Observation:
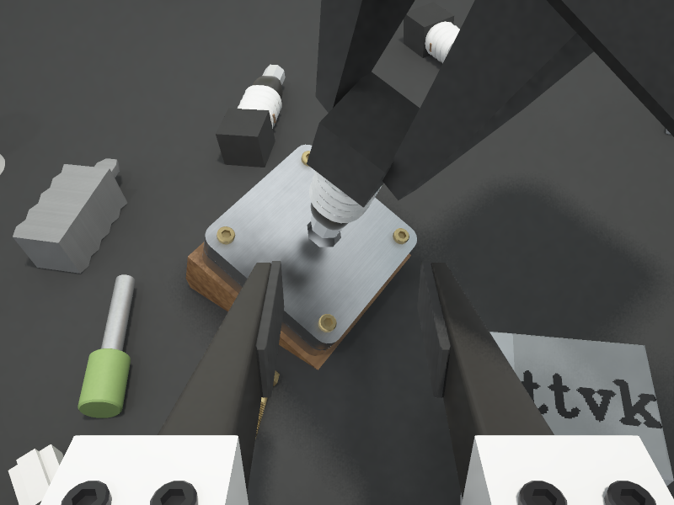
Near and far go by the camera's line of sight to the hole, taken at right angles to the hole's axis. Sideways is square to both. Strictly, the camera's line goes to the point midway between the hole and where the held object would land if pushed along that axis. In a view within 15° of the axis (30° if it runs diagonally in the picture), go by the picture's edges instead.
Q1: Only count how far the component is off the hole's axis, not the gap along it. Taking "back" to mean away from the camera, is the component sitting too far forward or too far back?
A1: too far forward

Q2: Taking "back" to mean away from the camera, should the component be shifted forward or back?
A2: back

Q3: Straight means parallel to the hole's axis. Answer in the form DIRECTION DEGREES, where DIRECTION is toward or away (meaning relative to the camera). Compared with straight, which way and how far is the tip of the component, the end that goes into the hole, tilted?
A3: away 6

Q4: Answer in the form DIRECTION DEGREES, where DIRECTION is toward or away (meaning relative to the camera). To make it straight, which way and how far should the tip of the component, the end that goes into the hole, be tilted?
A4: toward 6

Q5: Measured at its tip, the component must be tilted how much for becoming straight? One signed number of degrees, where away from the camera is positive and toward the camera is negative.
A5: -6°

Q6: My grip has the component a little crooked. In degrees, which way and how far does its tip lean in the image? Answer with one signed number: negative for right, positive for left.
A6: -2°

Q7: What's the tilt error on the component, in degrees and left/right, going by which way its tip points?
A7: 2° right

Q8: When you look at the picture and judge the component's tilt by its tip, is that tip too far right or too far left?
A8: The tip is too far right.
